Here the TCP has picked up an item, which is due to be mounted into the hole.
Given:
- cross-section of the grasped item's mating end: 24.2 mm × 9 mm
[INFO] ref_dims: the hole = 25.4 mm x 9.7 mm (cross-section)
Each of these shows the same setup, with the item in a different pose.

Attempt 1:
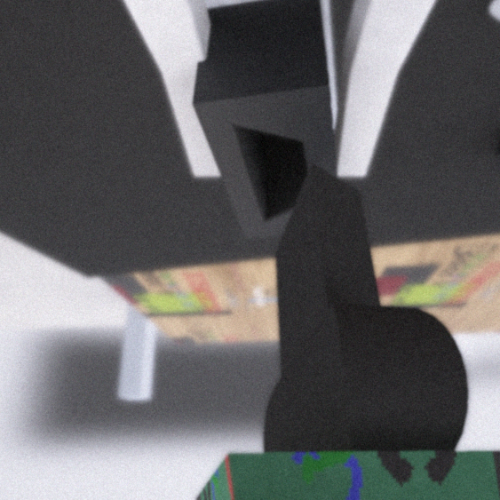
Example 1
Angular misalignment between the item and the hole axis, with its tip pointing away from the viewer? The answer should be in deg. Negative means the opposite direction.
0.4
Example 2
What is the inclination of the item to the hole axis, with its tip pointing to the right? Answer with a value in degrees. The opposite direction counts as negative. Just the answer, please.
-1.8
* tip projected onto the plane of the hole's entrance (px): [314, 172]
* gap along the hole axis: 8.8 mm

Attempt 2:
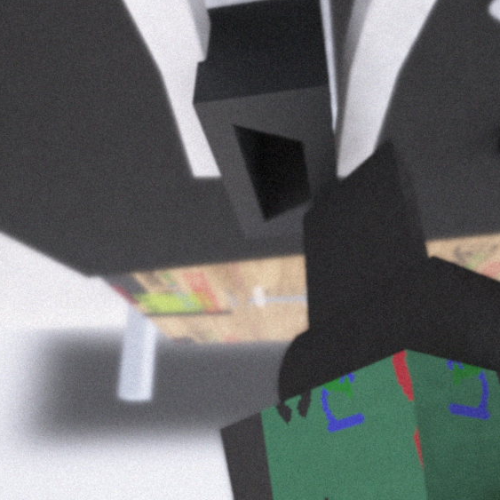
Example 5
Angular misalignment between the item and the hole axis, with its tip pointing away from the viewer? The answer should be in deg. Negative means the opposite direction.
0.2
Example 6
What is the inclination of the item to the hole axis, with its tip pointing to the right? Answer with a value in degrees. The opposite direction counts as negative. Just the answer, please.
0.0
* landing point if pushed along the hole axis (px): [361, 183]
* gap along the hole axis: 0.9 mm

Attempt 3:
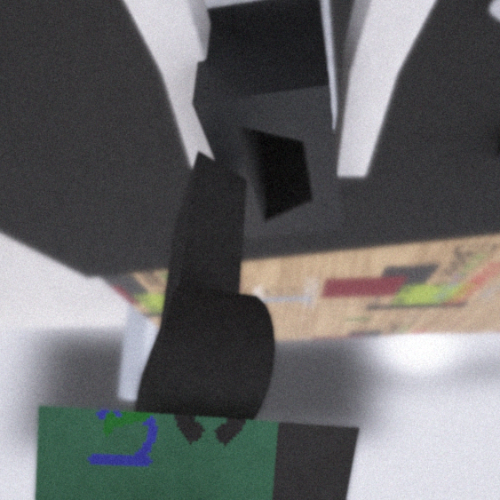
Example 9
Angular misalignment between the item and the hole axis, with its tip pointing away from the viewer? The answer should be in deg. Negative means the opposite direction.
-4.6
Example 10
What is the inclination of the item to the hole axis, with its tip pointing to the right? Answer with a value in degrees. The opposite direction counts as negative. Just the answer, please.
1.5
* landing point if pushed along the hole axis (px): [211, 184]
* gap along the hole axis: 2.7 mm

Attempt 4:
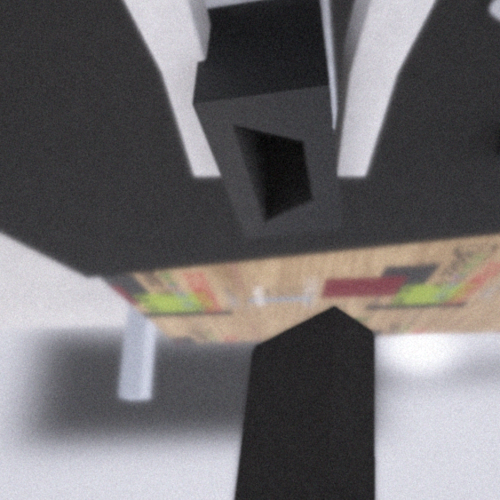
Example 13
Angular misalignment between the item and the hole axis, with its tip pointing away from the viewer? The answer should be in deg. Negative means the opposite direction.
-4.8
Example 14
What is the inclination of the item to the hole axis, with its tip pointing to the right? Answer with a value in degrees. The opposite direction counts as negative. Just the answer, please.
6.5
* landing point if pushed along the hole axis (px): [306, 174]
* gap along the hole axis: 29.2 mm

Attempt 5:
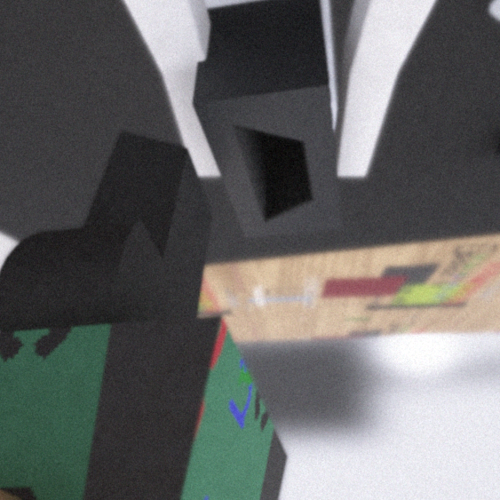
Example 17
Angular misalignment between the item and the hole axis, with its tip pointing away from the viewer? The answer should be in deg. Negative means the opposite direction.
7.6
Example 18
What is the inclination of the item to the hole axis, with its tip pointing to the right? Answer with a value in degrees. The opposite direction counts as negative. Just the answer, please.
2.4
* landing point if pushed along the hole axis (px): [177, 173]
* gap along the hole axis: 2.3 mm

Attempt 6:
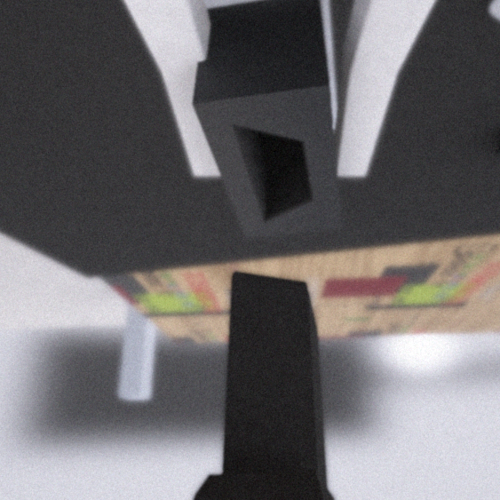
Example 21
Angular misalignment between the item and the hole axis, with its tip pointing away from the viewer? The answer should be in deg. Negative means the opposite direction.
0.0
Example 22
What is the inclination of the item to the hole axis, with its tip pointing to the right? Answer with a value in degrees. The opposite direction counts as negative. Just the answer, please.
0.0
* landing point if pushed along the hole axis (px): [279, 176]
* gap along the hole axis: 24.6 mm

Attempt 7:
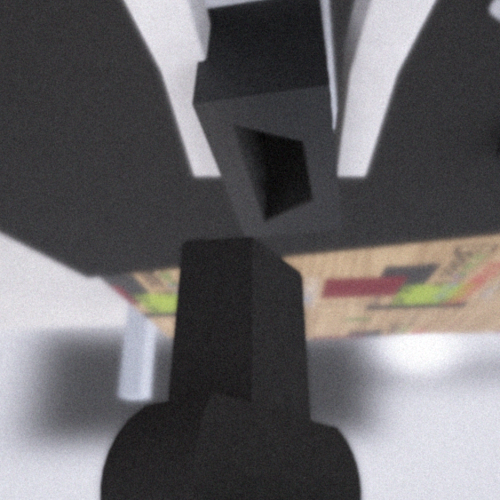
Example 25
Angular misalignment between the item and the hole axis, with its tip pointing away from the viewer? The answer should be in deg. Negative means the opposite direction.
-2.7
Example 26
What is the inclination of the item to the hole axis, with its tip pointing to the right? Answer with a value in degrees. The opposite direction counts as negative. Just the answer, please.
-0.8
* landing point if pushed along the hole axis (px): [256, 186]
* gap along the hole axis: 15.8 mm

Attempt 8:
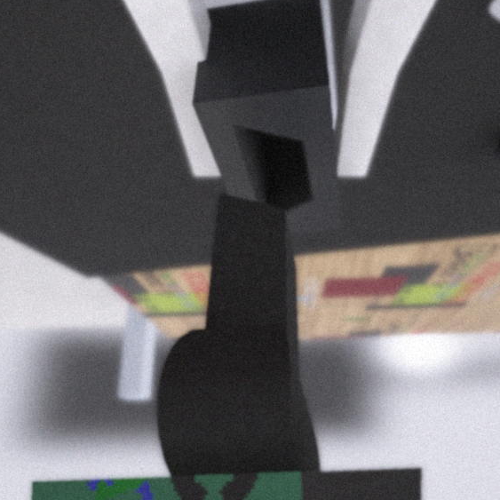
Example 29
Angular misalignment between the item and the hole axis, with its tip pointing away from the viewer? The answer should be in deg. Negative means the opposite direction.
4.4
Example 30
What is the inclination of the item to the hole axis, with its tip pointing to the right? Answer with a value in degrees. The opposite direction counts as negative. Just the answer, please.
0.6
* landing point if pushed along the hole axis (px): [264, 183]
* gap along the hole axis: 11.7 mm
